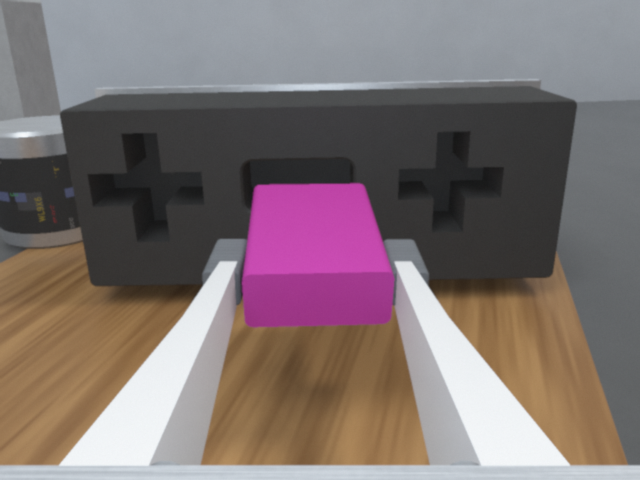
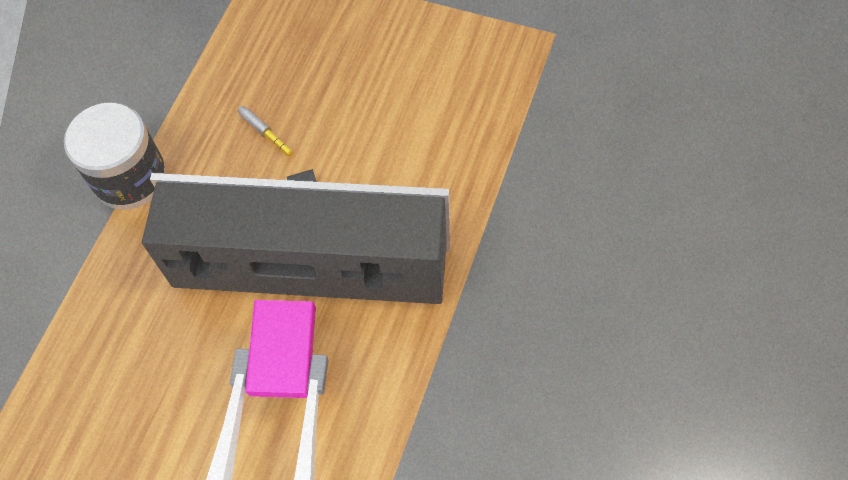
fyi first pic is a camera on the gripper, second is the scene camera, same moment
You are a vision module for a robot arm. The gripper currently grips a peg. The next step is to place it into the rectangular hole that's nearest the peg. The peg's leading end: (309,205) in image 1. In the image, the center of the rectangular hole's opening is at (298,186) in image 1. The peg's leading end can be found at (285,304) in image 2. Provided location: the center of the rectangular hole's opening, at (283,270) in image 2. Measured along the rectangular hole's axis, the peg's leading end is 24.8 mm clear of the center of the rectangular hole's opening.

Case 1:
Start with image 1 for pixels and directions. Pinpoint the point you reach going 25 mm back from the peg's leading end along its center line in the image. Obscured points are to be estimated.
(312,236)

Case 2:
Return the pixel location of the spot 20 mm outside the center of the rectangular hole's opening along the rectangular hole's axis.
(296,201)

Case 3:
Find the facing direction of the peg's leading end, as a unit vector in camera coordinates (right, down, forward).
[-0.05, -0.46, 0.88]

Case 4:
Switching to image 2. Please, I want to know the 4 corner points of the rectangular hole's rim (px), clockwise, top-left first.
(248,262), (313,266), (317,279), (254,275)

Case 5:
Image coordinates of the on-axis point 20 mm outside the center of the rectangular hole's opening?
(279,297)

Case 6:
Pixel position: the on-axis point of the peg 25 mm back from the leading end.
(282,339)

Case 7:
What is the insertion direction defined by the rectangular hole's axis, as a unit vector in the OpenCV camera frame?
[0.08, -0.89, 0.44]

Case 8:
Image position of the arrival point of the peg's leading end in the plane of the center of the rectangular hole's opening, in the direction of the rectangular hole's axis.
(290,271)

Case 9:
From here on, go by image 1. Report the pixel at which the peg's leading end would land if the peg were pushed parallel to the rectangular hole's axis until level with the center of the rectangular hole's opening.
(310,187)

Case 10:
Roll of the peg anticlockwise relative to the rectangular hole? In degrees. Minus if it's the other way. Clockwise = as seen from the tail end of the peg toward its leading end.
-1

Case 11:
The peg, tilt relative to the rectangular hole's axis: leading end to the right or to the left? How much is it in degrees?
3 deg left

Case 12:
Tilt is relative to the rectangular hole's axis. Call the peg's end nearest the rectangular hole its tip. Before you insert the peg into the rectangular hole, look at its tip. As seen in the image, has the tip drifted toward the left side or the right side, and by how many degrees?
The left side, 3 degrees

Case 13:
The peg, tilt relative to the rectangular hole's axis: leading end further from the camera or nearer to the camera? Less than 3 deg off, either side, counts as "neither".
Nearer

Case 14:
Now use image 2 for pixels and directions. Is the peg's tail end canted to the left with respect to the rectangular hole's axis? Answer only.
No
